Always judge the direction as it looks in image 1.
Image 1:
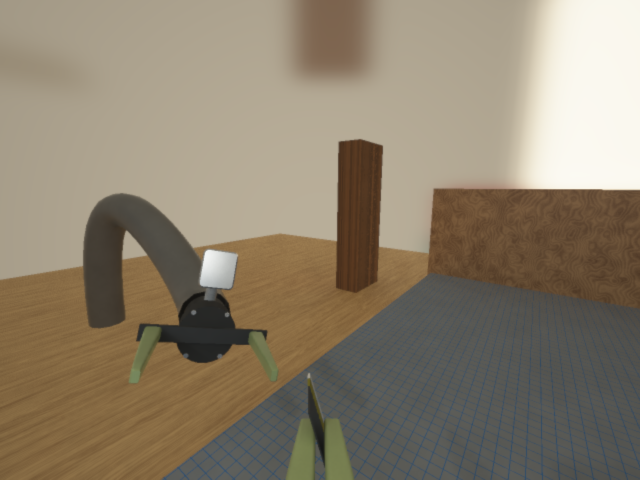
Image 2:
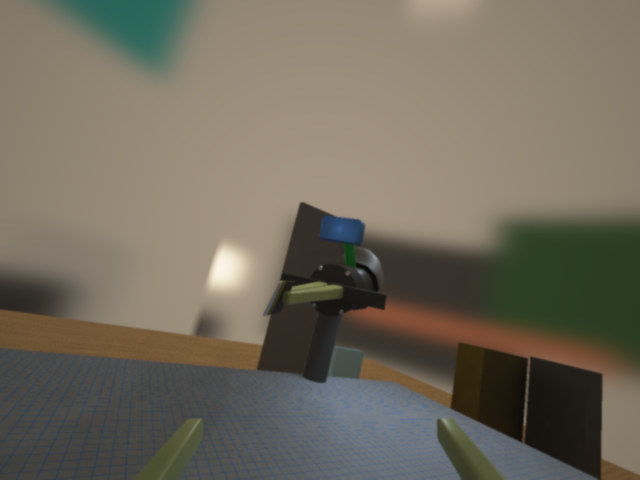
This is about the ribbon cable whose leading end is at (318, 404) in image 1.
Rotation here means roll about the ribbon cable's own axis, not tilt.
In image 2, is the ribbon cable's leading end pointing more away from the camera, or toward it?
Toward

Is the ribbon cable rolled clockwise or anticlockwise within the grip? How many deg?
Anticlockwise, 17 degrees
